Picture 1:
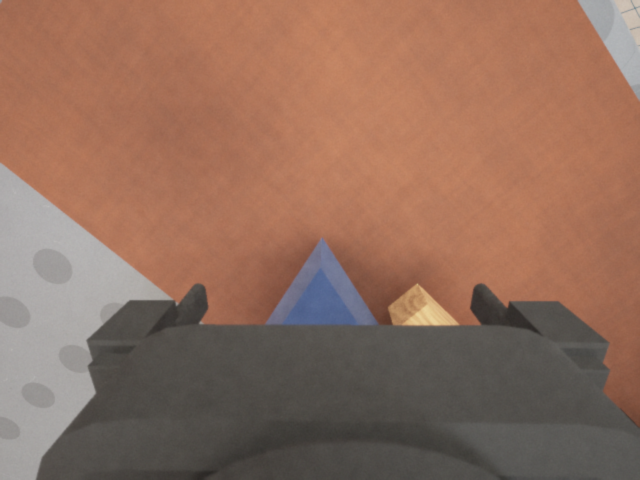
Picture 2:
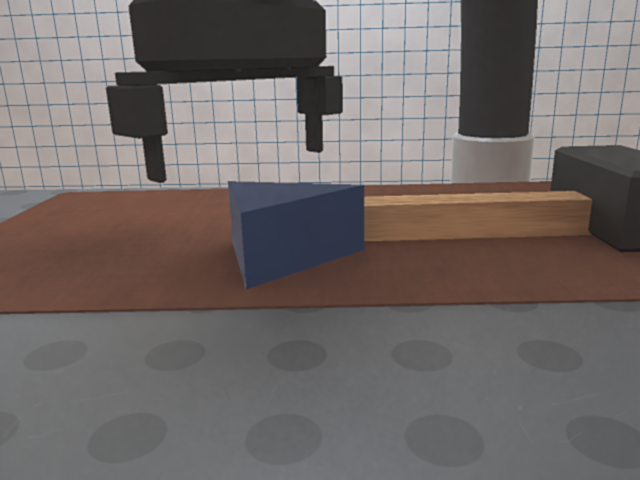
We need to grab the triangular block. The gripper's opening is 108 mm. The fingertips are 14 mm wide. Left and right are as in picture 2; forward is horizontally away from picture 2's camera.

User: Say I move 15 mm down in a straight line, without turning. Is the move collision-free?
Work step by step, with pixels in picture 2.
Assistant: Path of the gripper's tip: (245, 164) to (247, 190)
Height above the table: 48 mm to 32 mm
Nothing is in the way.
Answer: Yes.
